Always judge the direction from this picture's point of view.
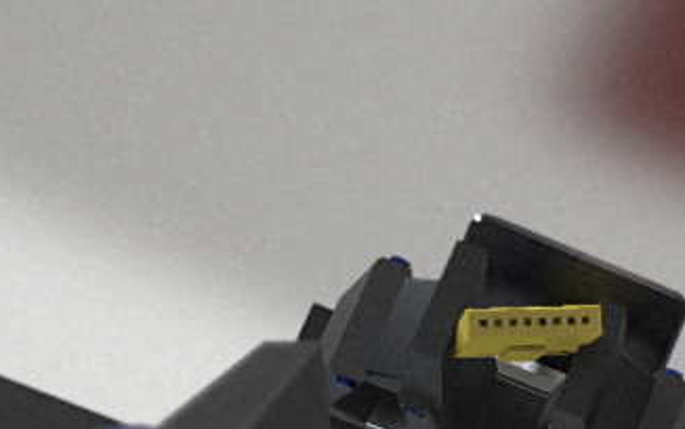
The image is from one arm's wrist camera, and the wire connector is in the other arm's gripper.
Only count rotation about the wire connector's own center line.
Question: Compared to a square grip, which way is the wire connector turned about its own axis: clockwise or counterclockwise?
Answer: counterclockwise
